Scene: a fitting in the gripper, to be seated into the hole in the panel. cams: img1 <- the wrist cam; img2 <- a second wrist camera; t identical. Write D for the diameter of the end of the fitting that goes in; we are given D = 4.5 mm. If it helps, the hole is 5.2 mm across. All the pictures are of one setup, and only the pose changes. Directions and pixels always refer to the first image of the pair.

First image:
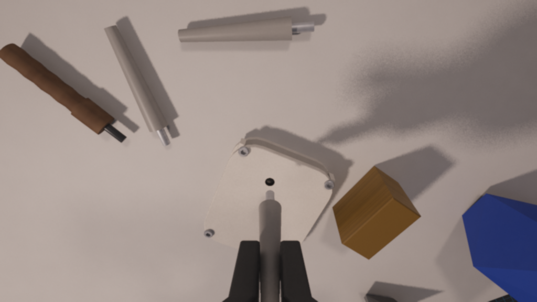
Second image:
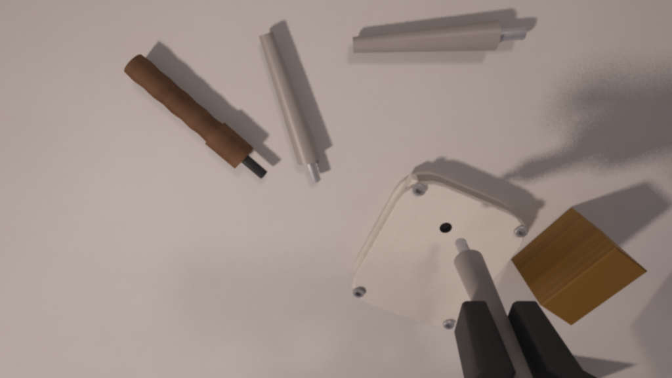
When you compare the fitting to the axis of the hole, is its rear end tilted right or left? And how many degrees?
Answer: 2° right
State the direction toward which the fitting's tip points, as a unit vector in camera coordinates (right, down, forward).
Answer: [0.00, -0.54, 0.84]

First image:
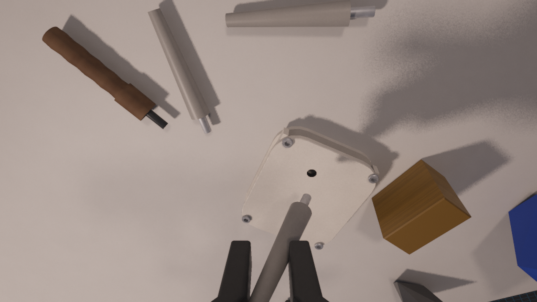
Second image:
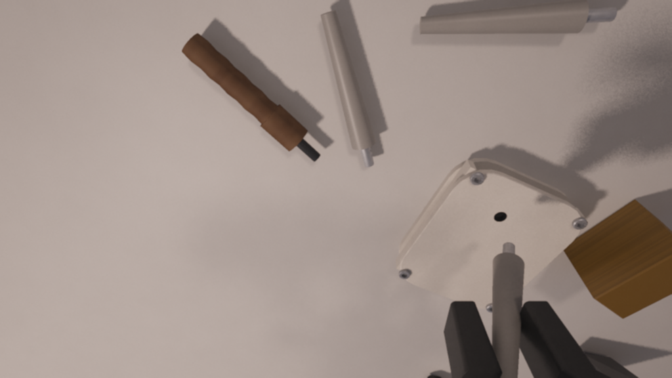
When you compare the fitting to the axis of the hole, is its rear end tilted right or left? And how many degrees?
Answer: 17° left
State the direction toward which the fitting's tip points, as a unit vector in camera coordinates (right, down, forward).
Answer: [0.39, -0.50, 0.77]
